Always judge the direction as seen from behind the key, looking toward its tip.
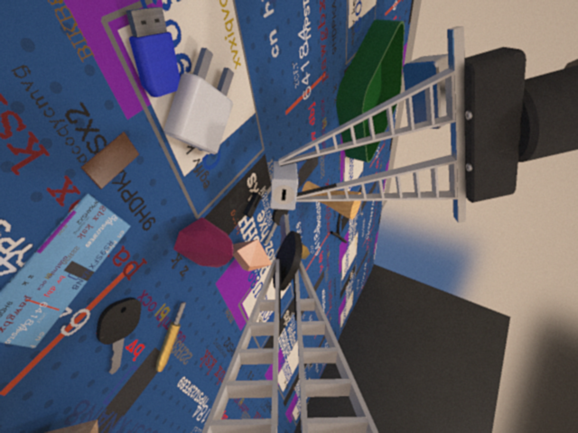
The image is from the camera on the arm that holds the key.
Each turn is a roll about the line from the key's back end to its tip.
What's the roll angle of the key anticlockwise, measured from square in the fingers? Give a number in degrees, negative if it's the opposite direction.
-25.1

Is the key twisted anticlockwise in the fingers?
no
